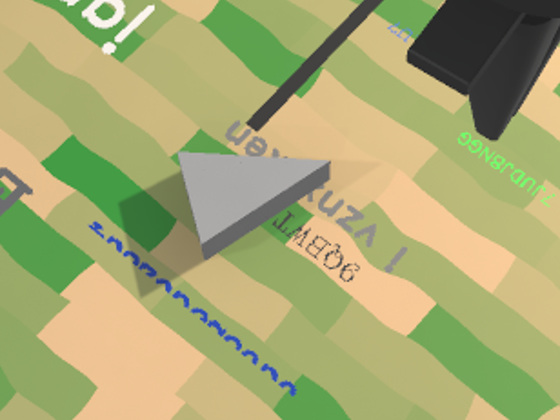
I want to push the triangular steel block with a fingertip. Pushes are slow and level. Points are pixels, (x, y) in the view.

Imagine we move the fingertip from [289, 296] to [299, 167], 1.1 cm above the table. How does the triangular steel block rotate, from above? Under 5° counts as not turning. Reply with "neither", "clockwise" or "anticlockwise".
anticlockwise
